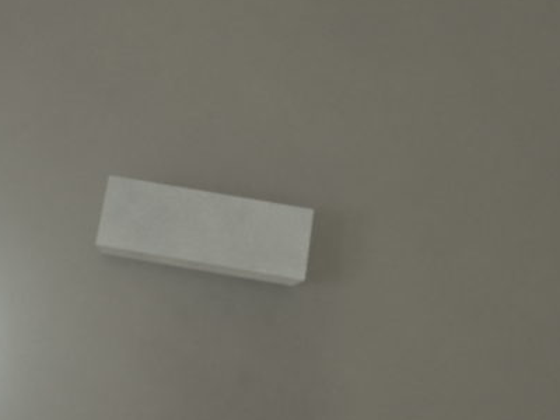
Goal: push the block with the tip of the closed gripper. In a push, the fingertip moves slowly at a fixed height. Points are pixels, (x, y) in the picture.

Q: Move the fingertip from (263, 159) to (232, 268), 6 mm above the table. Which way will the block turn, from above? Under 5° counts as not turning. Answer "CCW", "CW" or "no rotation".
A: CW
